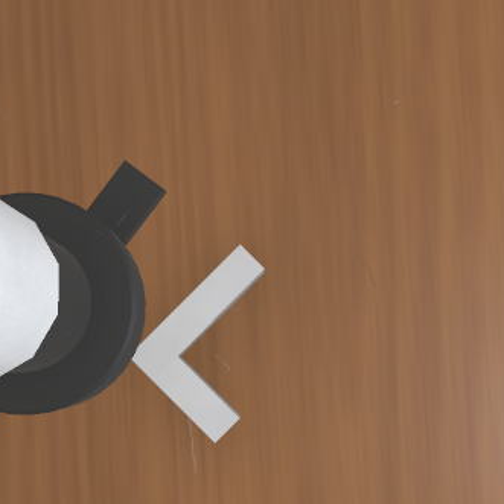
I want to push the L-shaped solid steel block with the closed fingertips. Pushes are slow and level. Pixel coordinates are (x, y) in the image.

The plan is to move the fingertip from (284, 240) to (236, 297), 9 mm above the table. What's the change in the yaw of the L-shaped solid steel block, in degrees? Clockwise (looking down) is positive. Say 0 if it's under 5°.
0
